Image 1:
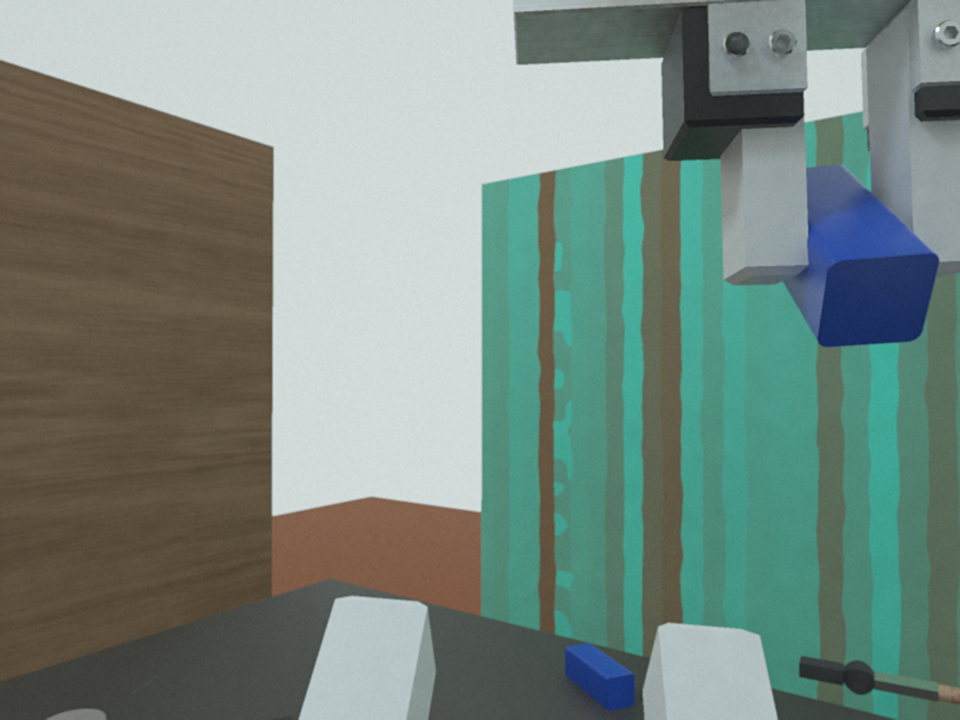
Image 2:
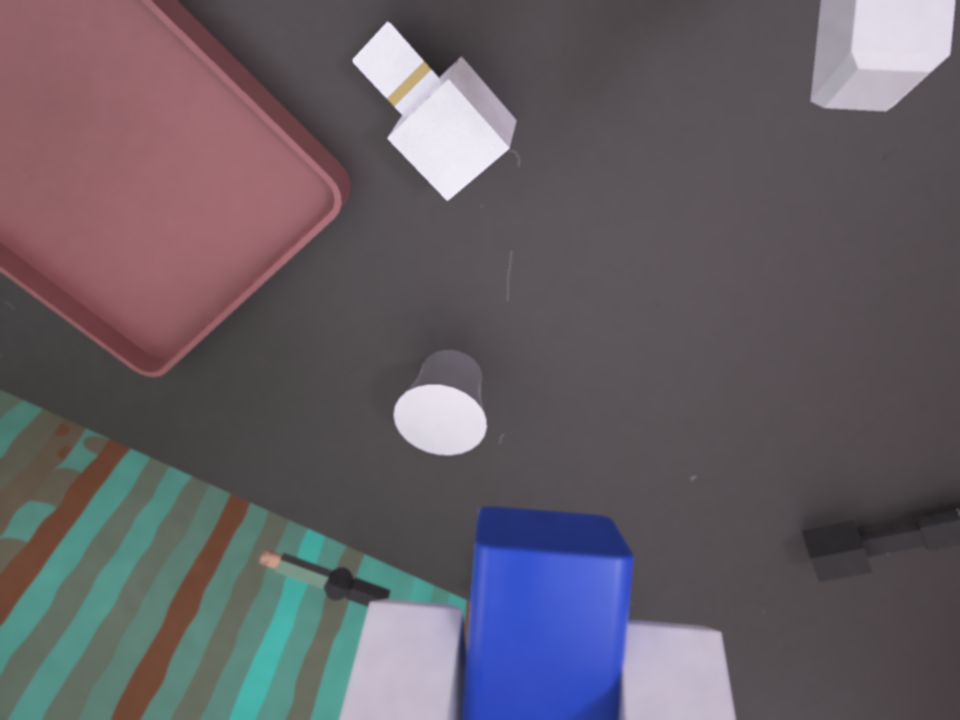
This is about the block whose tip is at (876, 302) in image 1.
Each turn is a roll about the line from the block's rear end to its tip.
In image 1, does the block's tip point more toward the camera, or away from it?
toward
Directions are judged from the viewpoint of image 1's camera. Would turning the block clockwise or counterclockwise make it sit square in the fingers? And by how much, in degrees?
5° clockwise
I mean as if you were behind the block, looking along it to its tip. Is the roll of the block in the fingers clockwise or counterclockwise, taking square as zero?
clockwise
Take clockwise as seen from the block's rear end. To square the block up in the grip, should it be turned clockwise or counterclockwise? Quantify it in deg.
5° counterclockwise
